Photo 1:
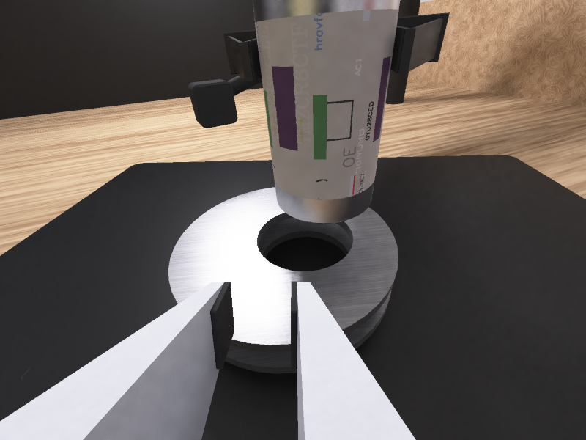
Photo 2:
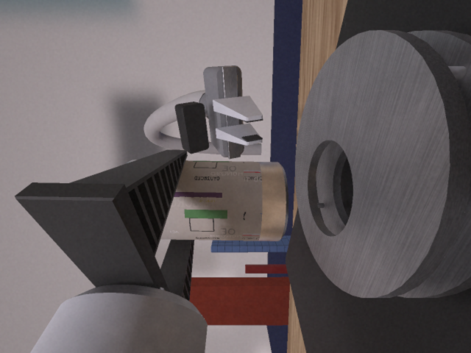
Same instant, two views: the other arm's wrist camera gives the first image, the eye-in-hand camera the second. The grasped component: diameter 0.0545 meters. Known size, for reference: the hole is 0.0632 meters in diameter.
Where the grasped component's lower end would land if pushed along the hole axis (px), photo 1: [322, 236]
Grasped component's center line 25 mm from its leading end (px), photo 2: [243, 200]
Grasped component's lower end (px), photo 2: [279, 200]
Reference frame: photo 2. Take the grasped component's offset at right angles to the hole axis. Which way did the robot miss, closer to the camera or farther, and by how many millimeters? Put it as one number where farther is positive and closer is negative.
+8 mm
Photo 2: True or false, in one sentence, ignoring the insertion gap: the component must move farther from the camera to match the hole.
False, it must not move farther from the camera.
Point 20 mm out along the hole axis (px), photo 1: [303, 210]
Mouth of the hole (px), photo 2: [325, 187]
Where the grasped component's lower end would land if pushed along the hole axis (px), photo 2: [320, 200]
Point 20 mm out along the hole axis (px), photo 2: [295, 187]
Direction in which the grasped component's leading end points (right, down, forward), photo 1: [0.07, 0.80, 0.59]
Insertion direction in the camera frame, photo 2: [1.00, 0.00, 0.01]
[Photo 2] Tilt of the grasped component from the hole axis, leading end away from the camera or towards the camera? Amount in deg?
0°
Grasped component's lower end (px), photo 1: [323, 197]
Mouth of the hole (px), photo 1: [304, 235]
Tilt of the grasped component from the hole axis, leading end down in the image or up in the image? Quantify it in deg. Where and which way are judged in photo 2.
1° down
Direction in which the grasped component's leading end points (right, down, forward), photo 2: [1.00, 0.02, 0.00]
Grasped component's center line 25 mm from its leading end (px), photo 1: [323, 157]
